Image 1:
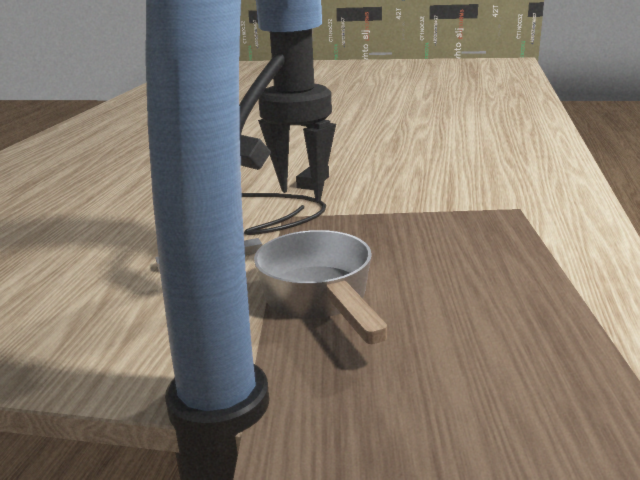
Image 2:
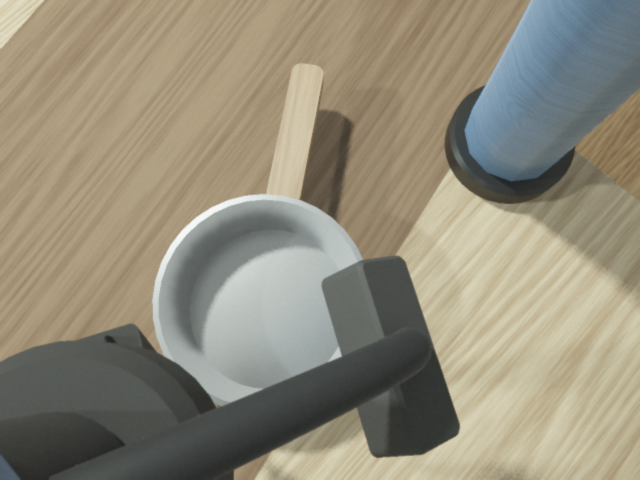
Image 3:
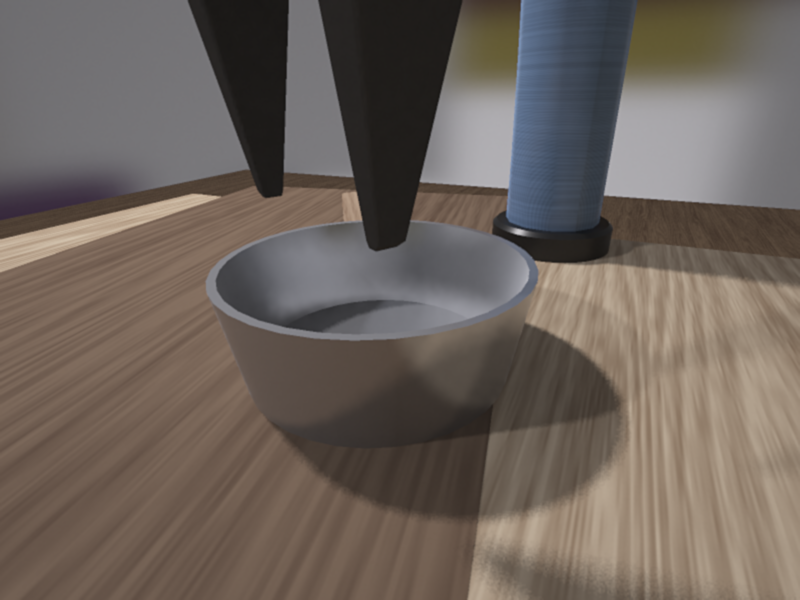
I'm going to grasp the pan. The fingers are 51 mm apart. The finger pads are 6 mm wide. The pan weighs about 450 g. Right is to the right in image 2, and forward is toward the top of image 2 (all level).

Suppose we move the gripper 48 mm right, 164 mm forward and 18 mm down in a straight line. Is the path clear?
Yes.
